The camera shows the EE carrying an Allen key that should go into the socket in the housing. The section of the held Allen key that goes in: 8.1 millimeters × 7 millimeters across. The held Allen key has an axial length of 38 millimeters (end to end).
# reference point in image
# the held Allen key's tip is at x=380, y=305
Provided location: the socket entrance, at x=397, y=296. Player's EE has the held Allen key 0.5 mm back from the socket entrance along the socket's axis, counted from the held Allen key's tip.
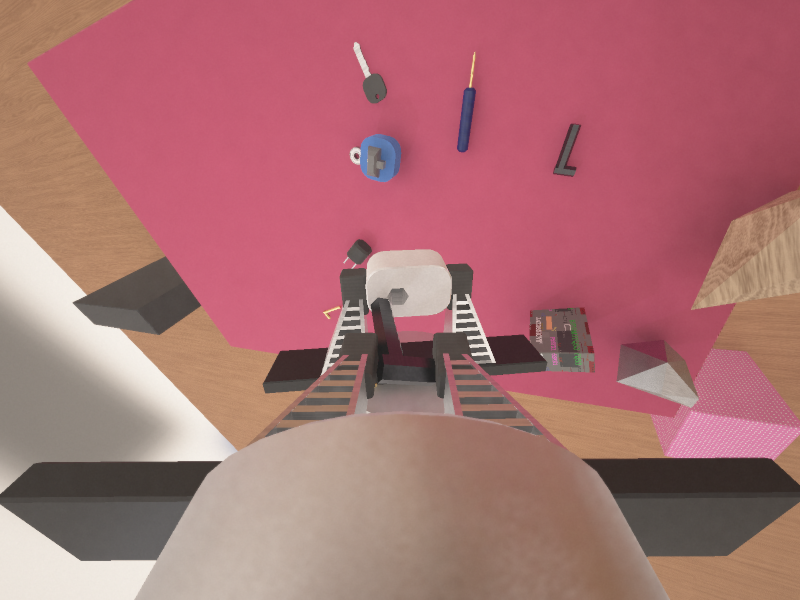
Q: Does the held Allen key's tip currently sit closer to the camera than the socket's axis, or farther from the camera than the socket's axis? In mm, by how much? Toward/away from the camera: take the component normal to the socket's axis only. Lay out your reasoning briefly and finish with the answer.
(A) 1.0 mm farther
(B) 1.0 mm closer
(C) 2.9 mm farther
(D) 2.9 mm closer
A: Leading end at x=380, y=305, socket at x=397, y=296
Gap along the axis ≈ 0.5 mm
Pushed straight in, it lands at x=380, y=304
Its miss has a component of 6.5 px farther from the camera
Scale that way ≈ 2.21 px/mm
Offset = 6.5 / 2.21 = 2.9 mm
Answer: C
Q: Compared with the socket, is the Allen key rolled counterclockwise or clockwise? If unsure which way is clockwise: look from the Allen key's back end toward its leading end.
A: clockwise
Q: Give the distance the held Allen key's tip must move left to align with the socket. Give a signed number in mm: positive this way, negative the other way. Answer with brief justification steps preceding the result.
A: Leading end at x=380, y=305, socket at x=397, y=296
Gap along the axis ≈ 0.5 mm
Pushed straight in, it lands at x=380, y=304
Its miss has a component of 17.7 px left
Scale that way ≈ 2.62 px/mm
Offset = 17.7 / 2.62 = 6.8 mm
Answer: -6.8
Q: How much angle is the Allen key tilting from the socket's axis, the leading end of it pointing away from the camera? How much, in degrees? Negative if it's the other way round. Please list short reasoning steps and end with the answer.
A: Leading end at x=380, y=305
30 mm back along its center line: x=392, y=359
If it were straight, that would be at x=382, y=360
The difference has a component of 0.3 px farther from the camera
At about 2.54 px/mm, that's 0.3 / 2.54 = 0.1 mm
Its back end leans asin(0.1 / 30) = 0° that way
Answer: 0
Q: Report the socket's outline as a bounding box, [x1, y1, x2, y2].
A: [387, 288, 408, 305]
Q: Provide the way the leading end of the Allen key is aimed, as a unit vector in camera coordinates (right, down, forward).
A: [-0.19, -0.49, 0.85]
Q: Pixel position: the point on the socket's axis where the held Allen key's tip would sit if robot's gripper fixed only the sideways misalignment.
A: x=397, y=297
